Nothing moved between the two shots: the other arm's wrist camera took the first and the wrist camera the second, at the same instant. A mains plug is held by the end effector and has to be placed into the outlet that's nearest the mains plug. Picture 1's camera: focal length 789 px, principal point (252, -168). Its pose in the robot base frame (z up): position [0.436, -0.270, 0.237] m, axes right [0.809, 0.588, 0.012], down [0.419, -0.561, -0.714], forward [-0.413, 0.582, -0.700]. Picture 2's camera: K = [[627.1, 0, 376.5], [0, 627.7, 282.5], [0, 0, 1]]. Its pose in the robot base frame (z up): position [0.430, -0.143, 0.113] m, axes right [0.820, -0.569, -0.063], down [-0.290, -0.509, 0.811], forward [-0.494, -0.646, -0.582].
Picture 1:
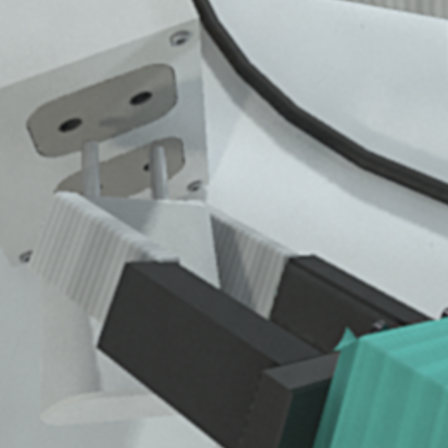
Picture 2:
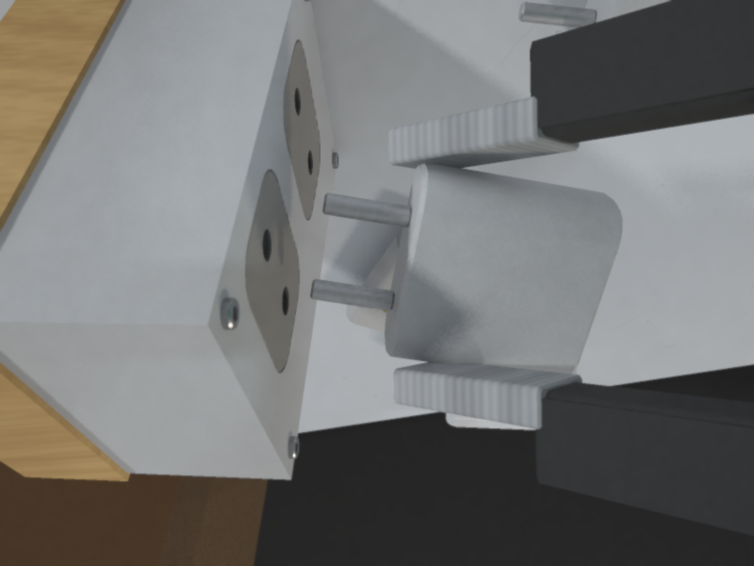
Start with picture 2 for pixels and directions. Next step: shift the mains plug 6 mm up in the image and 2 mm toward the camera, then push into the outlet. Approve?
No. That move goes the wrong way. Tilt the mains plug's rear end 8° up in the image and 10° toward the camera, pivoting on its leading end. Twist it 31° counterclockwise, as seen from its rear end. Shift the mains plug 6 mm down in the image and 2 mm toward the camera. Then slide it straight in.

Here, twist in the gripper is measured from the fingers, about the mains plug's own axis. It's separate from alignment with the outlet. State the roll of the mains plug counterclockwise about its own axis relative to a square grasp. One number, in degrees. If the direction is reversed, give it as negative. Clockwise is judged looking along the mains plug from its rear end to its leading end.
+22
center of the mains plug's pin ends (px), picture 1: (123, 146)
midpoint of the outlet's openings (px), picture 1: (106, 111)
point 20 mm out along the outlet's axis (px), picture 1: (128, 182)
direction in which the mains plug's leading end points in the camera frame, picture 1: [-0.18, -0.68, 0.71]
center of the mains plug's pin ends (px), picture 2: (317, 247)
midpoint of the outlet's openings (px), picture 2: (276, 274)
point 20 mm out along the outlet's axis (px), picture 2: (374, 275)
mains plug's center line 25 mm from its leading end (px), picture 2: (435, 265)
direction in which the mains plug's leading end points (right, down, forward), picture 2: [-0.98, -0.15, -0.08]
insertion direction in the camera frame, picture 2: [-1.00, -0.01, 0.09]
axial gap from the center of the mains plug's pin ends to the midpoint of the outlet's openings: 8 mm
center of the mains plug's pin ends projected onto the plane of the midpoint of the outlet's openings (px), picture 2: (279, 246)
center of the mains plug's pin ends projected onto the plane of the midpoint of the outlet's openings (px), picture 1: (114, 119)

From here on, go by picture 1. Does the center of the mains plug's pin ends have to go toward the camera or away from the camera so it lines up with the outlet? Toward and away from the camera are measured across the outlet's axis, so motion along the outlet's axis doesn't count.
toward

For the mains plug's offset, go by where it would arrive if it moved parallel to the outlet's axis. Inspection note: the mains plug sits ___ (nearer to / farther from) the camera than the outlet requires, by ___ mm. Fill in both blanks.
Farther from, 6 mm
